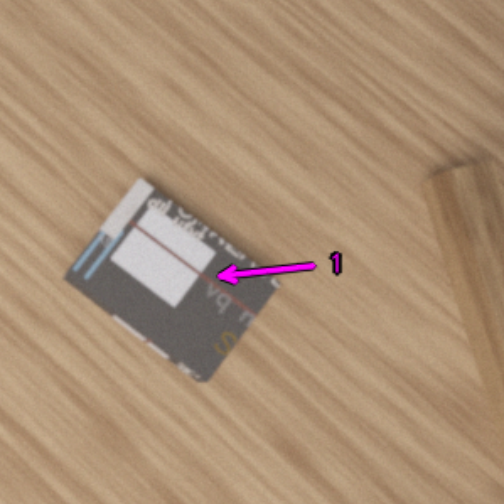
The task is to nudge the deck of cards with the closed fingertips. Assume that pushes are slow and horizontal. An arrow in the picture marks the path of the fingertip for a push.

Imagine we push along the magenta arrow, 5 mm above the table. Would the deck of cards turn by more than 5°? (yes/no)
yes
